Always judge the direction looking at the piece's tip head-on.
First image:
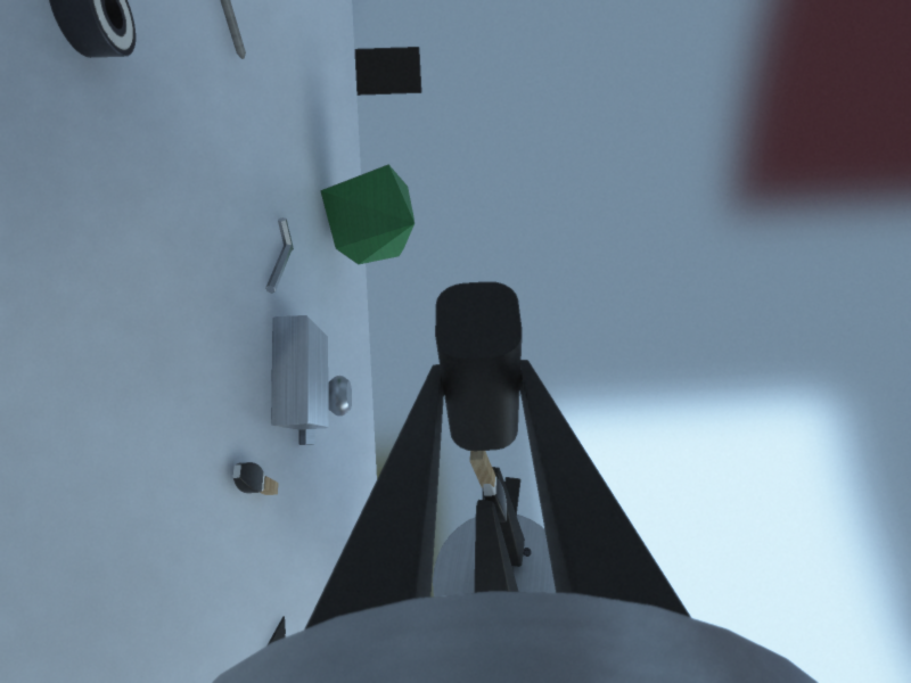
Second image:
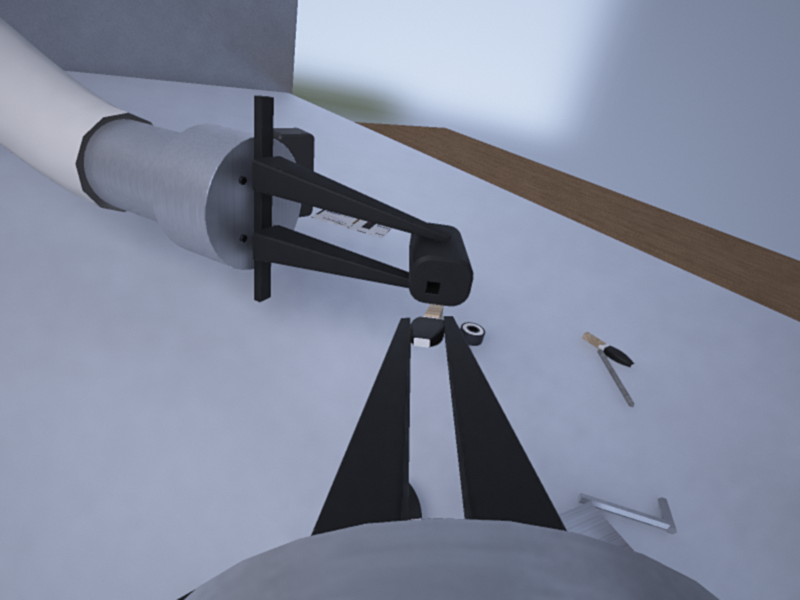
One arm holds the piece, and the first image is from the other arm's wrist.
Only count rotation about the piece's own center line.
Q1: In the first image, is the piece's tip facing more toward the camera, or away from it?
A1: toward
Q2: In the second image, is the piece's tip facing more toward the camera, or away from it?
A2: away
